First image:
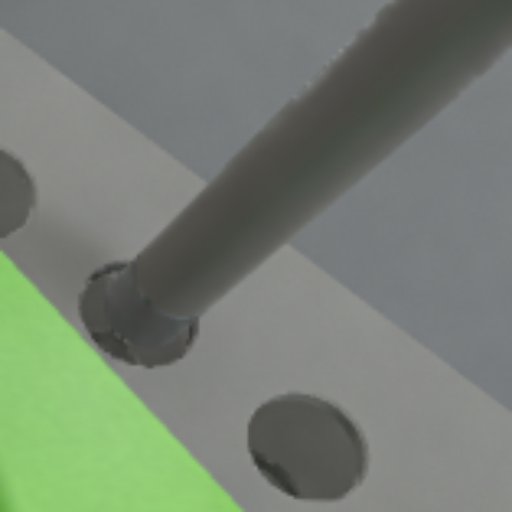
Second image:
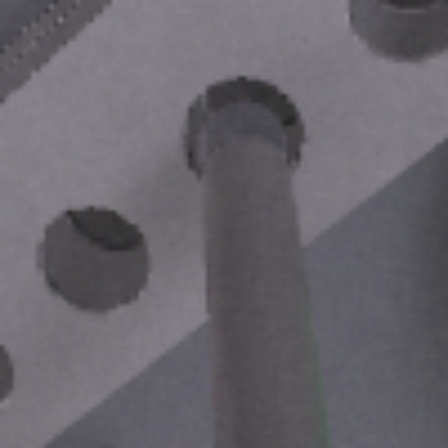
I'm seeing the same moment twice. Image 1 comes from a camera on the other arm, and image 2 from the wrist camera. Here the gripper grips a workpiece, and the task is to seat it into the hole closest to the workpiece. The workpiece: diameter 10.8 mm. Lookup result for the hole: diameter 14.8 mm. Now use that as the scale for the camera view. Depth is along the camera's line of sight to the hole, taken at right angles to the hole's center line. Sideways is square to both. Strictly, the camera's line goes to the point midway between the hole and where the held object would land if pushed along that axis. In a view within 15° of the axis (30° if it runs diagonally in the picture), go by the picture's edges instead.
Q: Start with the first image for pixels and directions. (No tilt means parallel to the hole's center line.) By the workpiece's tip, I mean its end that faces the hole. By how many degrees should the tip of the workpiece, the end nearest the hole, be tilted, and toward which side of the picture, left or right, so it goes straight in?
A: 5° to the right

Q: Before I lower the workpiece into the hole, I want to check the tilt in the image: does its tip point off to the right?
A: No

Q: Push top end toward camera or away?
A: away

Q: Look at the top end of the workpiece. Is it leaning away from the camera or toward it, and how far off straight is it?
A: Toward the camera, 5 degrees

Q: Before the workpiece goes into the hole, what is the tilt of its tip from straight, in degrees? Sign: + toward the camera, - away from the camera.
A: -5°
